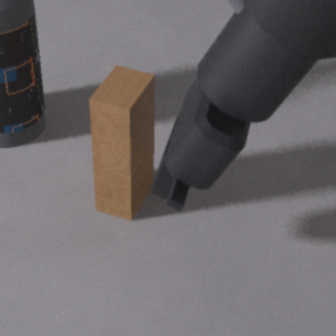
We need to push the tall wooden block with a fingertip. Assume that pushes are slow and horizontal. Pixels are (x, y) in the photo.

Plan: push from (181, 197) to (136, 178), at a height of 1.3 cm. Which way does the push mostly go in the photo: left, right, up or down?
left

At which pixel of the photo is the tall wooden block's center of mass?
(124, 145)

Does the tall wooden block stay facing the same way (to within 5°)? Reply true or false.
false
